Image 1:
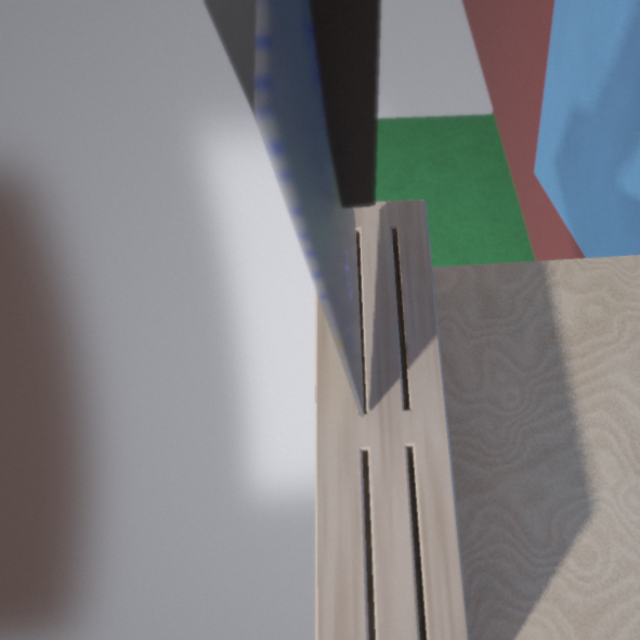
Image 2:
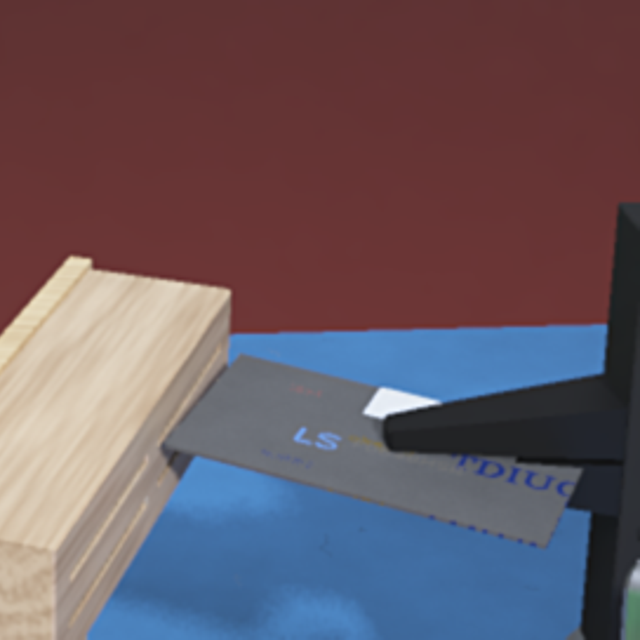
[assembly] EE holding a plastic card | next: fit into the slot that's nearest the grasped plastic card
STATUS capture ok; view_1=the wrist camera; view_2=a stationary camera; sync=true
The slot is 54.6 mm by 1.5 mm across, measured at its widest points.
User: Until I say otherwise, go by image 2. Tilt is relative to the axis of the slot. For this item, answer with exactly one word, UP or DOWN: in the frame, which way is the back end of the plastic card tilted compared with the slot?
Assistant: DOWN
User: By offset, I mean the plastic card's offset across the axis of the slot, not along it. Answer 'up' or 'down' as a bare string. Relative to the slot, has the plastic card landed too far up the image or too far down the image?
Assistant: down
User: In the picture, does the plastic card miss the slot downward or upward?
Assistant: It misses downward in the picture.
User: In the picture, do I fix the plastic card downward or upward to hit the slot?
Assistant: Fix it upward in the picture.
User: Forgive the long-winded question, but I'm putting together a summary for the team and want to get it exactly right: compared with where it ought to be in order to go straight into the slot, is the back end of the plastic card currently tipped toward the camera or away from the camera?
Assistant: Toward
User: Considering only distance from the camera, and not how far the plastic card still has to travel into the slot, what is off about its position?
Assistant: It is too close to the camera
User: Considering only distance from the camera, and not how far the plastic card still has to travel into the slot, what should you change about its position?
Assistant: Move it farther from the camera
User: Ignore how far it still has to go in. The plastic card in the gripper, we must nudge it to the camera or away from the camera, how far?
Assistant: Away from the camera, 1.8 mm.
